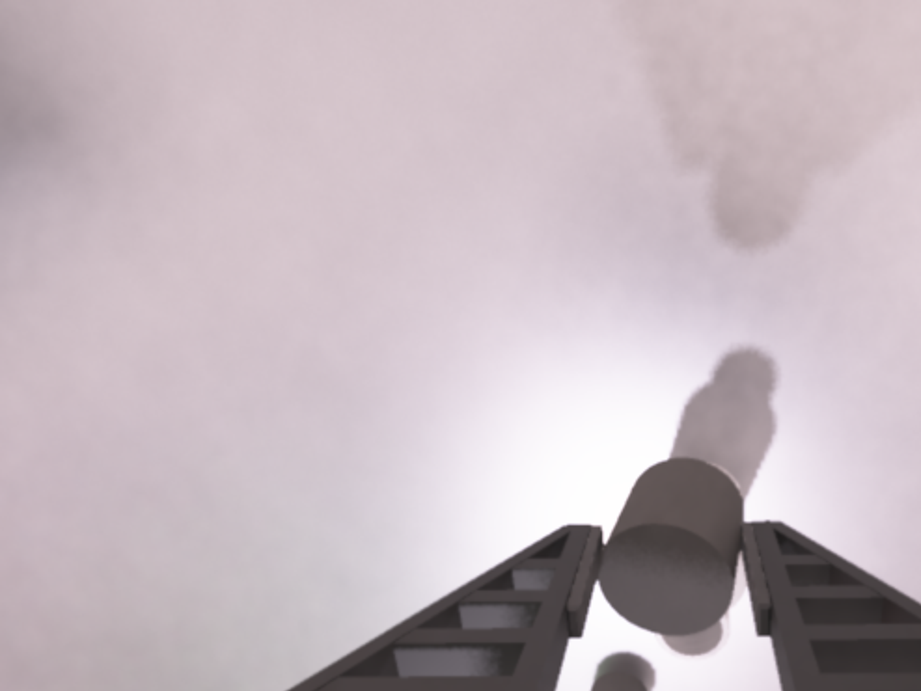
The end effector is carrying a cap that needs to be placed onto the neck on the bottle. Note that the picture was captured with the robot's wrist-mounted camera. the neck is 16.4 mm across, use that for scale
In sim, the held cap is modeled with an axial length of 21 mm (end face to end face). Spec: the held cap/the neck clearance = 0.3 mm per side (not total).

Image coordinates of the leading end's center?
(686, 509)

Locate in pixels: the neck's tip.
(691, 630)

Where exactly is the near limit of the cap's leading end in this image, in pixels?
(689, 456)

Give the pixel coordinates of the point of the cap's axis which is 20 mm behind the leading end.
(665, 578)

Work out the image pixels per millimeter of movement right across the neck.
4.7

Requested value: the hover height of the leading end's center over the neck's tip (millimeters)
10.7 mm

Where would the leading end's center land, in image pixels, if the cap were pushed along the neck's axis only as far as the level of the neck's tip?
(688, 484)

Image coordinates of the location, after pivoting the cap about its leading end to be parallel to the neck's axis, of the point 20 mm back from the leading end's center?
(680, 567)

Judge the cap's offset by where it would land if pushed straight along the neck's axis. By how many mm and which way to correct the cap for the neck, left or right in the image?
2.8 mm right

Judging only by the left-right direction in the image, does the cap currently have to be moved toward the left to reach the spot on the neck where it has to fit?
No

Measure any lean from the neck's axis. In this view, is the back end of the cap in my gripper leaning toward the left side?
Yes

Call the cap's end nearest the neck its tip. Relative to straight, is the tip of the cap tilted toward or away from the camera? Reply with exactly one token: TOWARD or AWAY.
TOWARD

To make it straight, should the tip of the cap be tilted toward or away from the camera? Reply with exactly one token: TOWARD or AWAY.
AWAY

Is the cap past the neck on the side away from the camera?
No

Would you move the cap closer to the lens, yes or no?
No

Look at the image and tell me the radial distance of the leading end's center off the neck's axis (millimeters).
33.8 mm
